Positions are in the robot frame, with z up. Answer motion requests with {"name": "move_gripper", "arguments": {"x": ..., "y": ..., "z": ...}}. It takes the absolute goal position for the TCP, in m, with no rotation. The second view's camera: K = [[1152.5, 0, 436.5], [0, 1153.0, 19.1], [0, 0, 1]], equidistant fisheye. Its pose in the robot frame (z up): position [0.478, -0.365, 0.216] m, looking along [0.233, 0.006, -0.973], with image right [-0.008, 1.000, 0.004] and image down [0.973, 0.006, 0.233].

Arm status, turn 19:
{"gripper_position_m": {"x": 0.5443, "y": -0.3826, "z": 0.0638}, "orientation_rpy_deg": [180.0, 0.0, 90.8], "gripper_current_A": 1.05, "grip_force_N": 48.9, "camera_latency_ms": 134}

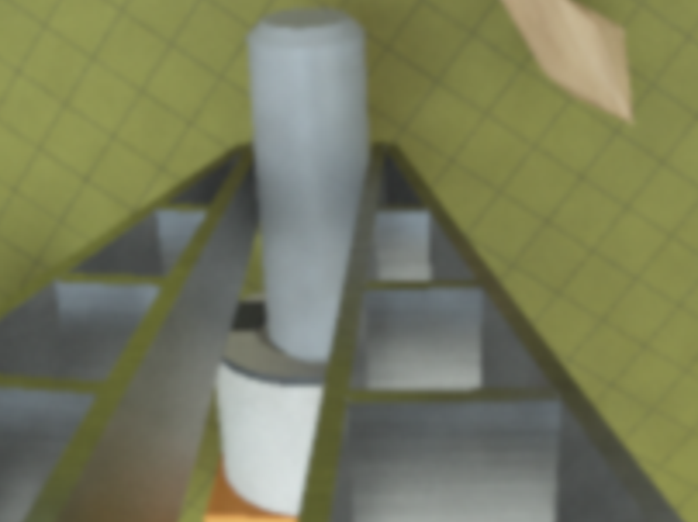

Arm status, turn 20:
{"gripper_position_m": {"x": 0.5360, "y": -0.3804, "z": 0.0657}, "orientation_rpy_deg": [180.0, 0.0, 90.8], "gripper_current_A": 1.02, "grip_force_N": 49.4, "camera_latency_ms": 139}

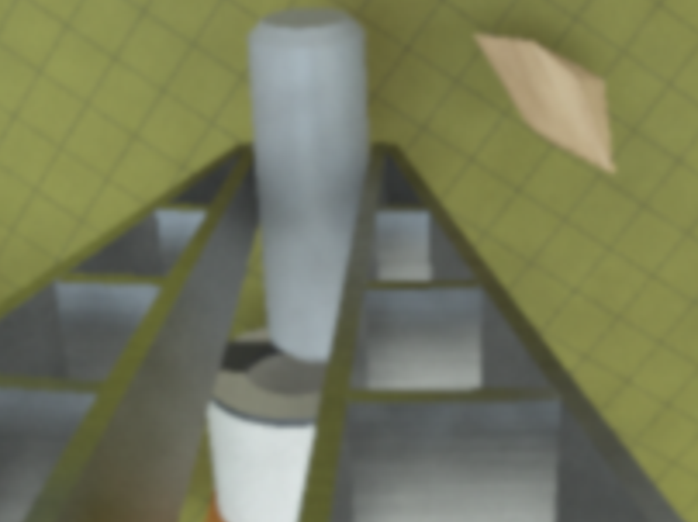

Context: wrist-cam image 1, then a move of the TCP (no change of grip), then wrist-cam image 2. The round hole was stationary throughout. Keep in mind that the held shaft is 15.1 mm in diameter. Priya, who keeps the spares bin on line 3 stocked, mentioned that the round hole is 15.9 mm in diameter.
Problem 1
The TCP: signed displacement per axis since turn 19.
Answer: {"x": -0.0083, "y": 0.0022, "z": 0.0019}
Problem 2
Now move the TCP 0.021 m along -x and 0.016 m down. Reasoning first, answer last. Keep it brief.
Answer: Now at {"x": 0.5360, "y": -0.3804, "z": 0.0657}
Move by {"x": -0.0210, "y": 0.0000, "z": -0.0160}
x: 0.5360 - 0.0210 = 0.5150
y: -0.3804 + 0.0000 = -0.3804
z: 0.0657 - 0.0160 = 0.0497
Final answer: {"name": "move_gripper", "arguments": {"x": 0.5150, "y": -0.3804, "z": 0.0497}}
